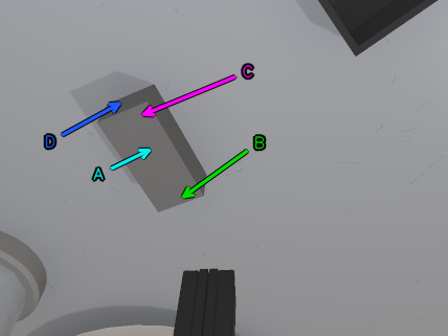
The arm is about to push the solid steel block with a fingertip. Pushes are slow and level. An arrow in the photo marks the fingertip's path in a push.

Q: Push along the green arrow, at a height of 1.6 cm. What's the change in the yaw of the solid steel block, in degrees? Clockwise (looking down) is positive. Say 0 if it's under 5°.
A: 25
